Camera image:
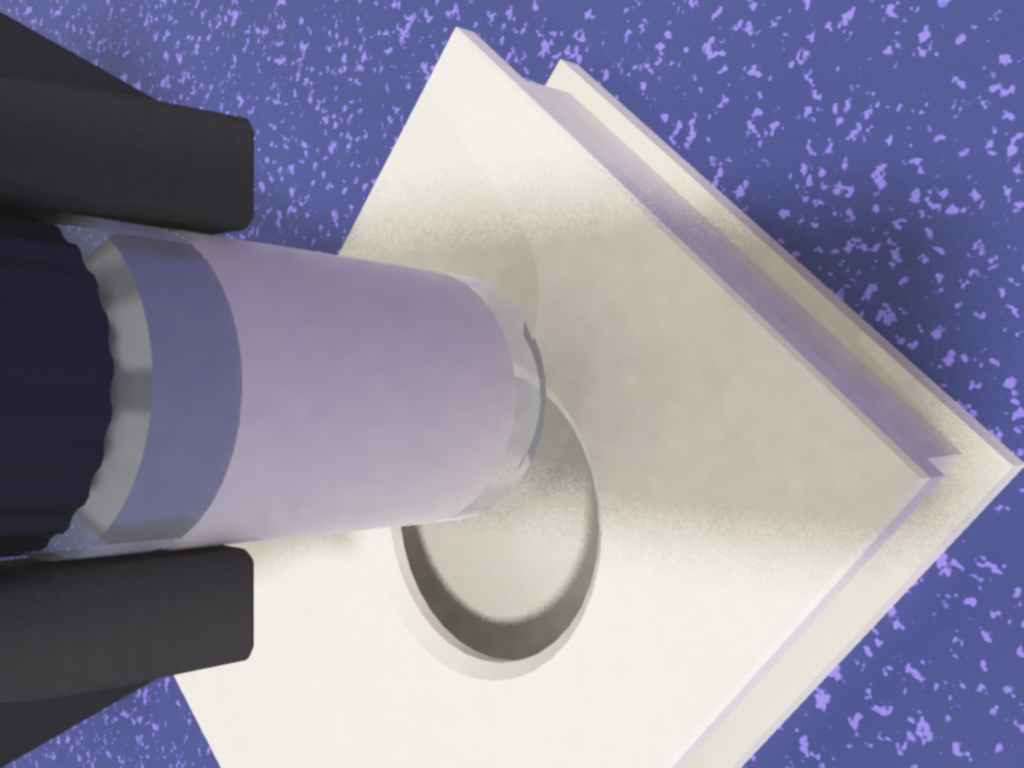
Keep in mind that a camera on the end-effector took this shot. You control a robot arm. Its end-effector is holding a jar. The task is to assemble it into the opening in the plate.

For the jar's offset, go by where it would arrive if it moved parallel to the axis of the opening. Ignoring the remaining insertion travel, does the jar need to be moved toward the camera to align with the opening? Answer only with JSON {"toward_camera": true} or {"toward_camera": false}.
{"toward_camera": false}

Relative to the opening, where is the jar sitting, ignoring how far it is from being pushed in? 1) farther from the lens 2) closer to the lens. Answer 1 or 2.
2

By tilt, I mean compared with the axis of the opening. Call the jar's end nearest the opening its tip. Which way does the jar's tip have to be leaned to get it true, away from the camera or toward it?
Toward

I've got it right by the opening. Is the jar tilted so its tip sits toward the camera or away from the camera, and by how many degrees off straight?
Tip away from the camera, 6.2°

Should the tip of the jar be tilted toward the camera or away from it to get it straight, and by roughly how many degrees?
Toward the camera, 6.2°

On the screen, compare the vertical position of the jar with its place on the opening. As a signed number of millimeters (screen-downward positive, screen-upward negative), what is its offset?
-10.7 mm

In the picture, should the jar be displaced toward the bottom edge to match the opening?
Yes
